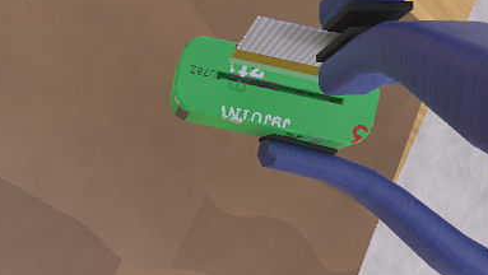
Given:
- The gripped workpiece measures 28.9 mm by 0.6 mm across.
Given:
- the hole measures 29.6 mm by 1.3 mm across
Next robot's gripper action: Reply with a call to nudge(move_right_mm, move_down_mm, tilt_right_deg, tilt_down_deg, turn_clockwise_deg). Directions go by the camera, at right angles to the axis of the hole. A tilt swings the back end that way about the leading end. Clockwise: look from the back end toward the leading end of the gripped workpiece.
nudge(0.0, 0.0, 0, 0, 0)
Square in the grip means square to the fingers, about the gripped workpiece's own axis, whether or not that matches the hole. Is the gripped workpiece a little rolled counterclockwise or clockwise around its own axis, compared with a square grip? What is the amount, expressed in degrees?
13° clockwise
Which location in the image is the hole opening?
[280, 87]
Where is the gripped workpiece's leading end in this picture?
[295, 75]
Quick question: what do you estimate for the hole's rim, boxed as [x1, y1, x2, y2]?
[216, 71, 343, 104]
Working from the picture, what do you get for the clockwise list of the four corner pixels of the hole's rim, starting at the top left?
[218, 71], [343, 98], [342, 104], [216, 76]
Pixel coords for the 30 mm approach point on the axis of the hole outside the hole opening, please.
[319, 54]
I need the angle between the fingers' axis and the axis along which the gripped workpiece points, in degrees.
0
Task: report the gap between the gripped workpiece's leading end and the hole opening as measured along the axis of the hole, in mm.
13
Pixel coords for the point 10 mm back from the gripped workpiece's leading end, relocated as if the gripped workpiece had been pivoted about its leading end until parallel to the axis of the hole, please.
[308, 63]
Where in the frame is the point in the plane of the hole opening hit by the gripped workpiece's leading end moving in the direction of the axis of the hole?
[280, 87]
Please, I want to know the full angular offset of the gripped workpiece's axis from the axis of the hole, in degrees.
0
